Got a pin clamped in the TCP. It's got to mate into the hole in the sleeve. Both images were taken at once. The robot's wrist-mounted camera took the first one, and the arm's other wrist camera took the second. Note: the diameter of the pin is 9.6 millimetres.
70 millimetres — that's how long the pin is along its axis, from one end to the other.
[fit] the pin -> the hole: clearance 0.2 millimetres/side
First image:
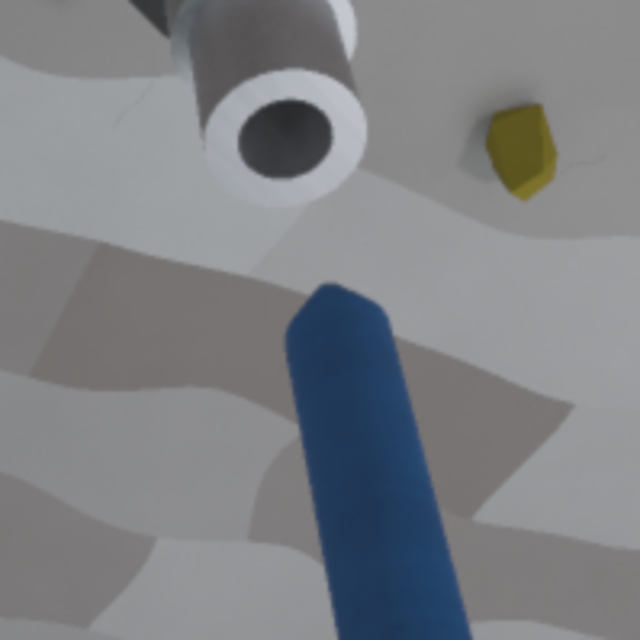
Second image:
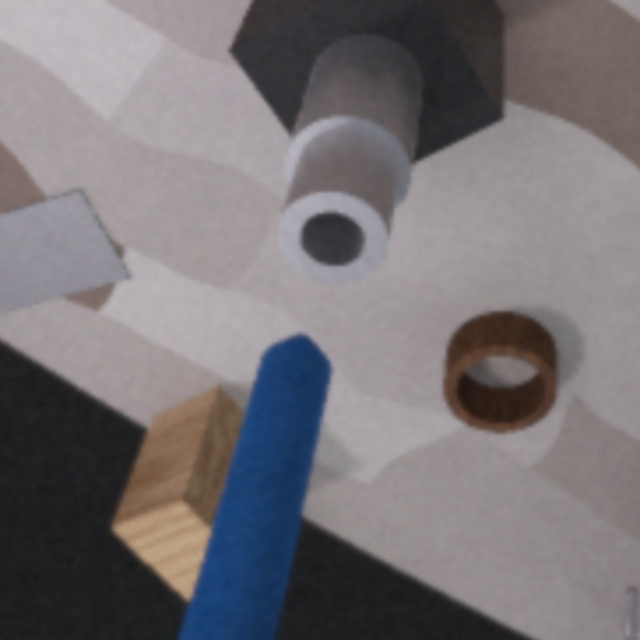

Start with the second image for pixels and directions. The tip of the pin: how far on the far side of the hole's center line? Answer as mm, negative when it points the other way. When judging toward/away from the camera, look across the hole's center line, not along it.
+0.1
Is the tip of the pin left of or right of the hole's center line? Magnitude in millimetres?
left, 0.8 mm
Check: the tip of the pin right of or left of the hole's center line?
left
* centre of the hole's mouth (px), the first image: (285, 139)
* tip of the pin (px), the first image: (328, 294)
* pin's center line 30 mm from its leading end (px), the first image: (383, 544)
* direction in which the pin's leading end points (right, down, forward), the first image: [-0.21, -0.46, 0.86]
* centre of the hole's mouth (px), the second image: (332, 239)
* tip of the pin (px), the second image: (302, 341)
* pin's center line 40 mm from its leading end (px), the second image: (247, 560)
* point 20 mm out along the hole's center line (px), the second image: (313, 319)
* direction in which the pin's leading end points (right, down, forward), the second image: [0.21, -0.44, 0.87]
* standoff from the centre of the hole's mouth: 25.1 mm
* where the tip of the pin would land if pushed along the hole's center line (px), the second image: (326, 238)
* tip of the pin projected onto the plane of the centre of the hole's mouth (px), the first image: (294, 138)
